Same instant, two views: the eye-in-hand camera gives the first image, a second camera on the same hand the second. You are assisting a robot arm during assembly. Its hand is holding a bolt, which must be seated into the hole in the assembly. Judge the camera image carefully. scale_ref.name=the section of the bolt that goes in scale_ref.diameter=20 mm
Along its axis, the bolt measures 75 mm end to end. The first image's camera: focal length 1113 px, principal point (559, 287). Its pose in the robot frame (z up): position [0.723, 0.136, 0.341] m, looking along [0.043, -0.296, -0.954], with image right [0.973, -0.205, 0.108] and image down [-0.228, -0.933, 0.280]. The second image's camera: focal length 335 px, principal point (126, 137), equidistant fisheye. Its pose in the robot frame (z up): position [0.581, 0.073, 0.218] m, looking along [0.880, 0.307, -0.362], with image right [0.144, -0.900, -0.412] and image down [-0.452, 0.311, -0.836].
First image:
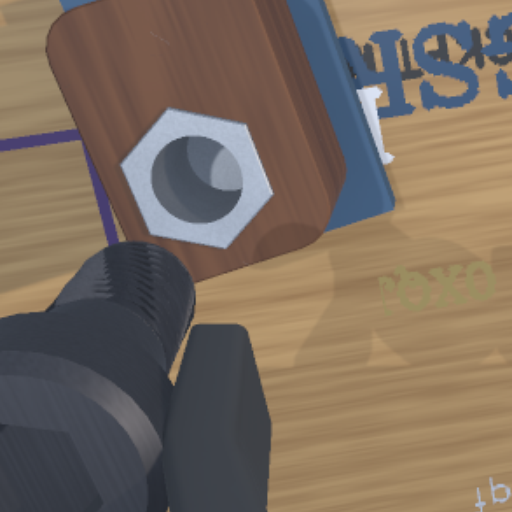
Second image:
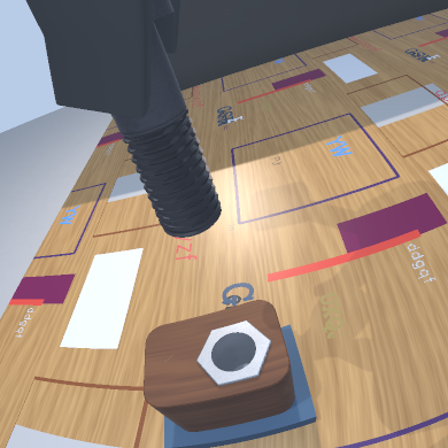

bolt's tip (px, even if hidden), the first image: (137, 294)
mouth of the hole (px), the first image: (197, 180)
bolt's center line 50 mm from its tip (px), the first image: (69, 406)
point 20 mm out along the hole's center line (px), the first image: (179, 197)
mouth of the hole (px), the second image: (233, 351)
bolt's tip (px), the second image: (192, 217)
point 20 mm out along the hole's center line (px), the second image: (224, 332)
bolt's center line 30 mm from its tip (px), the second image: (158, 132)
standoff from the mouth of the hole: 83.6 mm
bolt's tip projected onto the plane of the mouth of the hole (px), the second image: (243, 339)
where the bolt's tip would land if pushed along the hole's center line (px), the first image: (225, 195)

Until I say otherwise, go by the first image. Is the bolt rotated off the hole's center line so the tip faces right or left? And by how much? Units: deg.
left, 4.3°

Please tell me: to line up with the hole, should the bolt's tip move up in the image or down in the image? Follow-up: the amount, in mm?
up, 4.0 mm

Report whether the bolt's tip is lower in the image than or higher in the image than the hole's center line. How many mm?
lower, 4.0 mm

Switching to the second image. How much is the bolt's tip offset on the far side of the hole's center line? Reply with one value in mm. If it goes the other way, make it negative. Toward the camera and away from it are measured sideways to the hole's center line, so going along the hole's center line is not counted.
3.6

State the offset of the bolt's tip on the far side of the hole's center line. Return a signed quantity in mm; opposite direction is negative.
3.6
